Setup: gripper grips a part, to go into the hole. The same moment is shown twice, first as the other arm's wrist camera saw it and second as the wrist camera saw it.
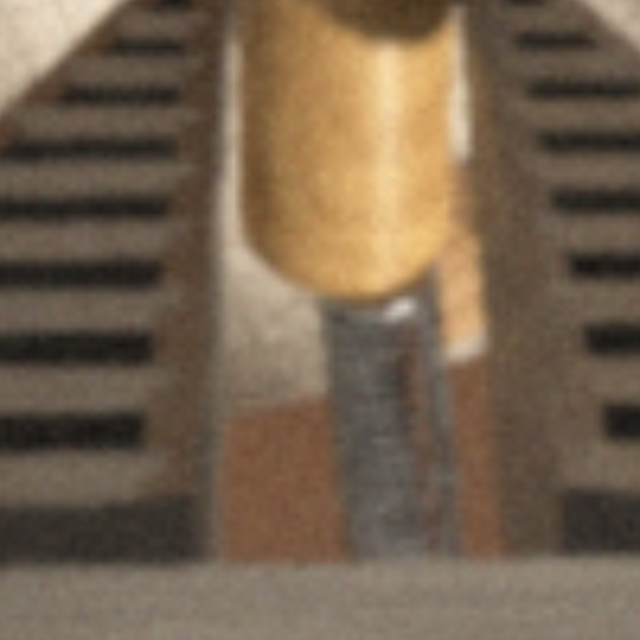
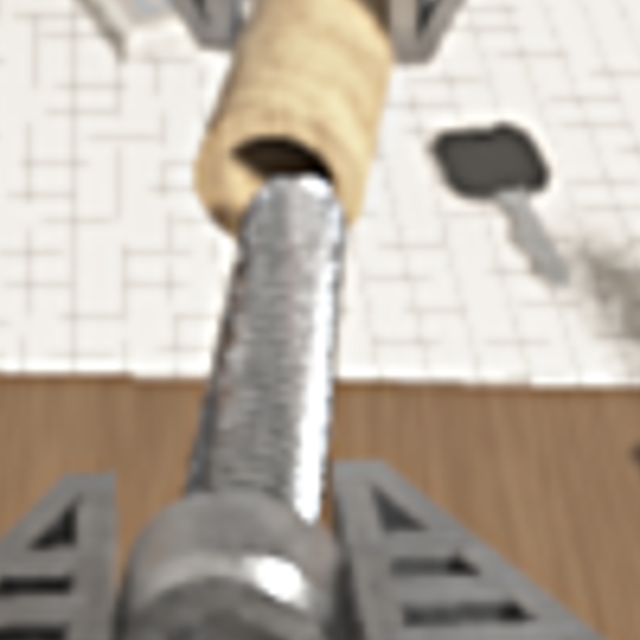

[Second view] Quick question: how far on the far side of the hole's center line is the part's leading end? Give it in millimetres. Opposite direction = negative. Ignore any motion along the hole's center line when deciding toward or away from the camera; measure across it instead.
-0.4
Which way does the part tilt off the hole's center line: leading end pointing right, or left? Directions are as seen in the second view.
left
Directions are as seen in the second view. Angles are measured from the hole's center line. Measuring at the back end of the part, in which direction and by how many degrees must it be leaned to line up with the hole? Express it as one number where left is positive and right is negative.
+3.0°
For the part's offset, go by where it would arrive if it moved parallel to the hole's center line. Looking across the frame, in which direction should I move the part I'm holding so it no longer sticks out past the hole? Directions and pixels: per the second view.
To the left.
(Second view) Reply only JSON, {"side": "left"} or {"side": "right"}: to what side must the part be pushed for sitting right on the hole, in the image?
{"side": "left"}
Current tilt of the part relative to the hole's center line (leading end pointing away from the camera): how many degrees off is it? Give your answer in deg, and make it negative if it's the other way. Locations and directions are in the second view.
8.2
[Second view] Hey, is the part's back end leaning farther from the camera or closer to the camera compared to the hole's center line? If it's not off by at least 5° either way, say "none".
closer
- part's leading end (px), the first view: (375, 264)
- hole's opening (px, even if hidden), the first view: (343, 208)
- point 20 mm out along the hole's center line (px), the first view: (343, 443)
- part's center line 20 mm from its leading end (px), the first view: (401, 525)
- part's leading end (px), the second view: (295, 224)
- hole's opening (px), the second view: (278, 183)
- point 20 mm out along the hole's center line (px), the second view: (226, 363)
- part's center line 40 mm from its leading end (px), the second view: (236, 600)
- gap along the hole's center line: 4.7 mm
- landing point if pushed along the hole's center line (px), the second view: (305, 186)
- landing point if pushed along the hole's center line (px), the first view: (376, 207)
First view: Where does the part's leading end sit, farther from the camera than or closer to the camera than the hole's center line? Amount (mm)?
farther, 0.1 mm
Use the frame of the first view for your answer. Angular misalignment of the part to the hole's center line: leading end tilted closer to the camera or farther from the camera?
farther
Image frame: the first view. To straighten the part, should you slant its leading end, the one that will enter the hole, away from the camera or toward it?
toward
